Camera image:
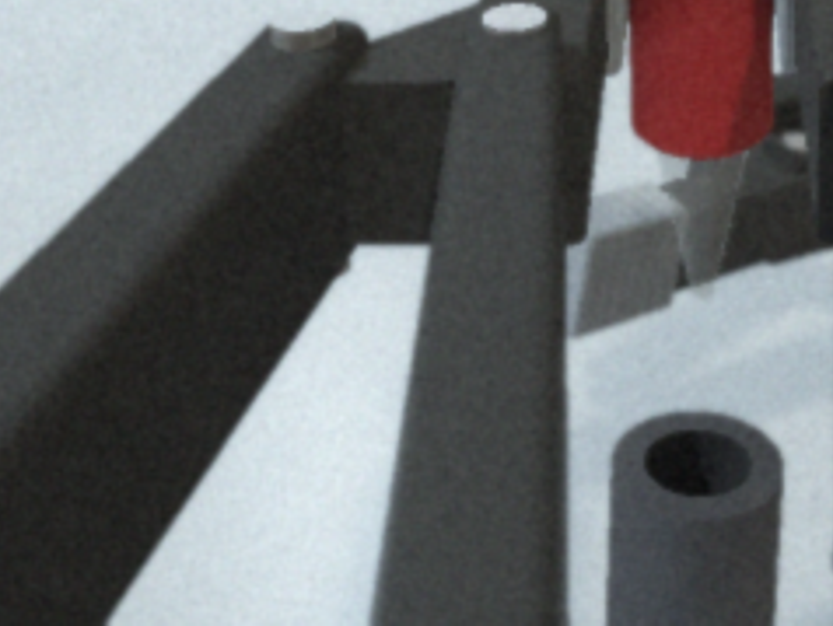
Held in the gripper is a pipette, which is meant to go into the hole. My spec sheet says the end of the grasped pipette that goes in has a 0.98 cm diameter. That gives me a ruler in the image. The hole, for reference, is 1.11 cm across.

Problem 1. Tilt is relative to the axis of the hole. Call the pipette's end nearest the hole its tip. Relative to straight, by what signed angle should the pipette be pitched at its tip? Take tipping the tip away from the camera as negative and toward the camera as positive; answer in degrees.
+2.7°
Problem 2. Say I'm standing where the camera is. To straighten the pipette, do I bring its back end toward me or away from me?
Away
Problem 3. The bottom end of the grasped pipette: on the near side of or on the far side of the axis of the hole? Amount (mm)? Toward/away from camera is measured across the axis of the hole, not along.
0 mm
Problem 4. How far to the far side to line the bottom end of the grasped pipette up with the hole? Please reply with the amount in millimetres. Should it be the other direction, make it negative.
0
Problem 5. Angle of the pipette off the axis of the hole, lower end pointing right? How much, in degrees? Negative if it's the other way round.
2.6
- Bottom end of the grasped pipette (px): [702, 293]
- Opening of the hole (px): [697, 462]
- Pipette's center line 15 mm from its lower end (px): [701, 158]
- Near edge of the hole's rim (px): [696, 497]
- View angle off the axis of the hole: 54.8 deg
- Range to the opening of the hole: 18.8 cm
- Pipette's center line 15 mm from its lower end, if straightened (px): [709, 155]
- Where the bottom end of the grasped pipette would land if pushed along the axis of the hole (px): [694, 460]
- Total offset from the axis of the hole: 0 mm
